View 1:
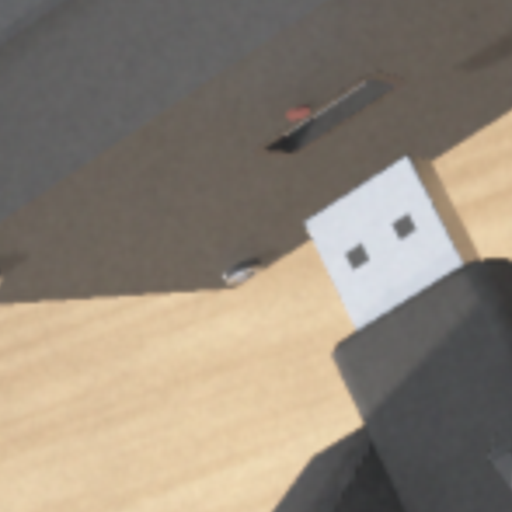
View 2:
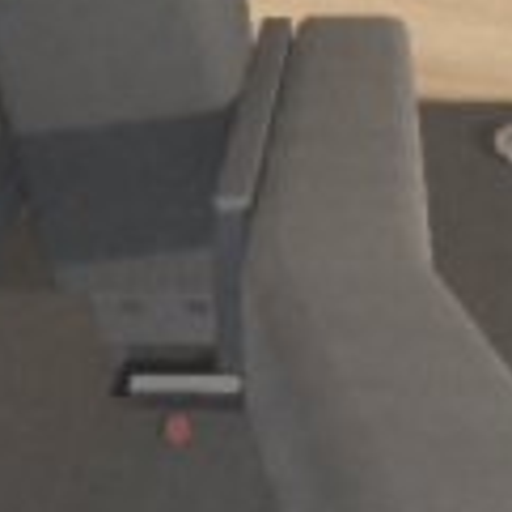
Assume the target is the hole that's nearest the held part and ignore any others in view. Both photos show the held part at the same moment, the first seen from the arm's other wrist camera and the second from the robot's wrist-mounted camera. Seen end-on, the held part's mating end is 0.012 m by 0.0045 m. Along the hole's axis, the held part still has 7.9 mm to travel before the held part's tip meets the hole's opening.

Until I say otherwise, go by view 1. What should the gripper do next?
It's lined up and straight, so guide it straight in.

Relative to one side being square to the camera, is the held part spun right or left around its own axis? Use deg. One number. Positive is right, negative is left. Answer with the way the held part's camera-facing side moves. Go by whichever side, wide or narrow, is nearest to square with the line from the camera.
-26
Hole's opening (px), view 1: [330, 116]
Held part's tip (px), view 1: [366, 188]
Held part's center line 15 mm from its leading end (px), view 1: [437, 331]
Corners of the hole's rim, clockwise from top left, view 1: [261, 149], [370, 77], [398, 84], [294, 153]
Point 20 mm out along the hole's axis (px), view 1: [423, 302]
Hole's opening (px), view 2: [186, 368]
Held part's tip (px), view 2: [176, 319]
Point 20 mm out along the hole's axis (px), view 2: [160, 235]
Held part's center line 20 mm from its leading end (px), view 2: [148, 175]
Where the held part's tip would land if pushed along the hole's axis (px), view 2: [186, 368]
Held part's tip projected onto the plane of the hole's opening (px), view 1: [330, 116]
